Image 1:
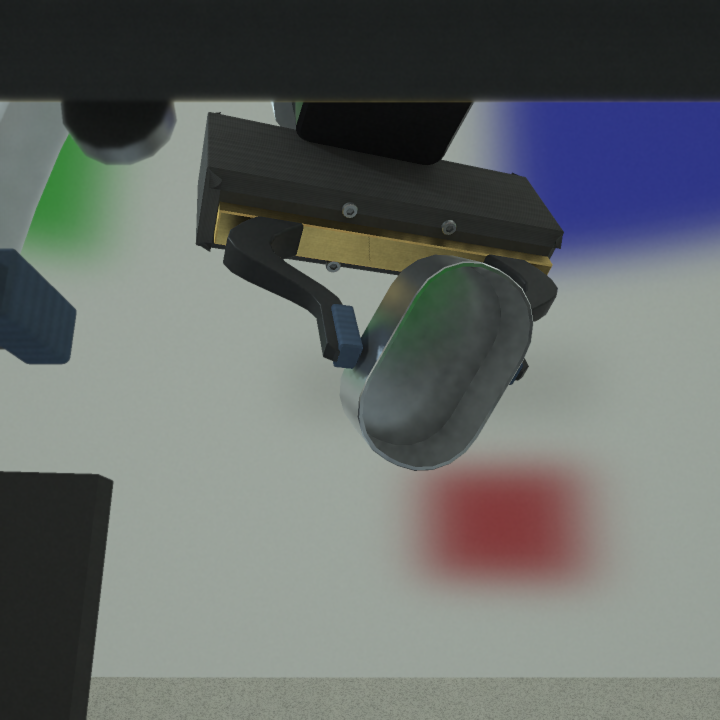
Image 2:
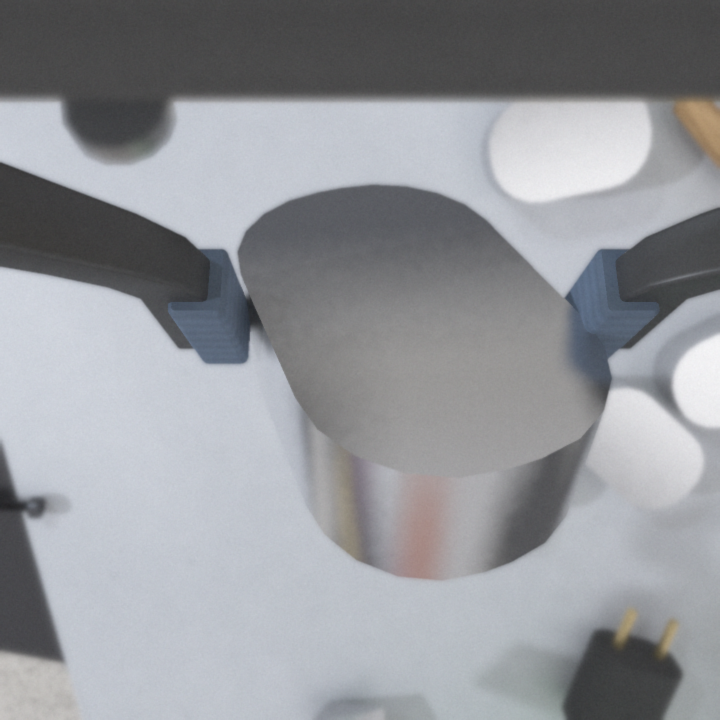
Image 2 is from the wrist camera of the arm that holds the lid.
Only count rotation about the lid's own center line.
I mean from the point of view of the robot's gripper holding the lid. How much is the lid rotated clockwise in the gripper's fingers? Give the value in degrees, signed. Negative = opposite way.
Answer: -21.2

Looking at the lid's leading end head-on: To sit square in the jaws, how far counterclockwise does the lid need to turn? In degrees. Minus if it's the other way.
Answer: 21.2

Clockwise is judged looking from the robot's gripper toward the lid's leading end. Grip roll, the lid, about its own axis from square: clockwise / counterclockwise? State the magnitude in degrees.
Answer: counterclockwise, 21.2°

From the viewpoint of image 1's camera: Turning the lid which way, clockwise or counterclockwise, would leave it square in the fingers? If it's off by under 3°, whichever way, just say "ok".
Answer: counterclockwise

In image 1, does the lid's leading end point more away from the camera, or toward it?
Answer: toward
